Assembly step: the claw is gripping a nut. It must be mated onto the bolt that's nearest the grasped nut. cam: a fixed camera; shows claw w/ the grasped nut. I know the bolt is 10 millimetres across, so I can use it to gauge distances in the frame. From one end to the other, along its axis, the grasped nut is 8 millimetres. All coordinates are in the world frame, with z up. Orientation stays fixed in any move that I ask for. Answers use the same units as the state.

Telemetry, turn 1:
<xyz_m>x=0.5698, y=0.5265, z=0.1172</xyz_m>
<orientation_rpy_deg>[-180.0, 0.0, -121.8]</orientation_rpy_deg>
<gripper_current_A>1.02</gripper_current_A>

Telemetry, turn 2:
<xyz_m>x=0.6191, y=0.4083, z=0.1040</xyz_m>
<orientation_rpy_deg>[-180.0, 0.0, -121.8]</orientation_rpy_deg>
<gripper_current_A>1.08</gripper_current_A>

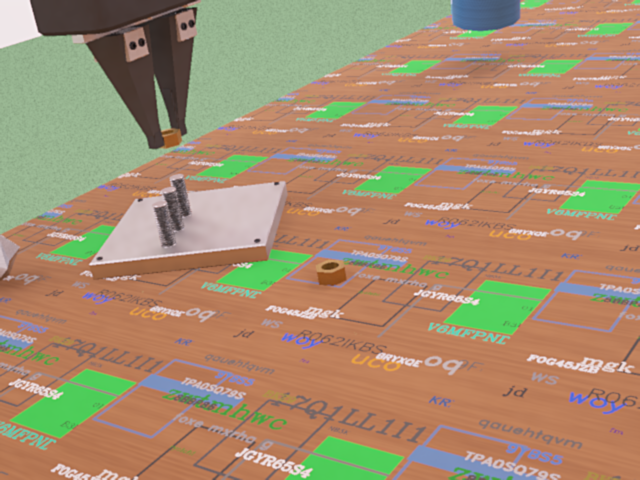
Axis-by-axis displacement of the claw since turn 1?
x=0.0493, y=-0.1182, z=-0.0132

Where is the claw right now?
x=0.6191, y=0.4083, z=0.1040
